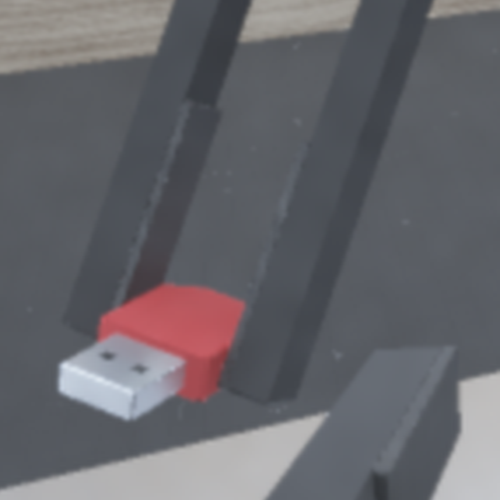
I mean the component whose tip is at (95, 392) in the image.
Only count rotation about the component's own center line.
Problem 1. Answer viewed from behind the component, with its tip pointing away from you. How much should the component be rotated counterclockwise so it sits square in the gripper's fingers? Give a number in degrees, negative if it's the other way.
0
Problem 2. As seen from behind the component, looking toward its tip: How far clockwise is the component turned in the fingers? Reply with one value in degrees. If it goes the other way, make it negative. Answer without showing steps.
0
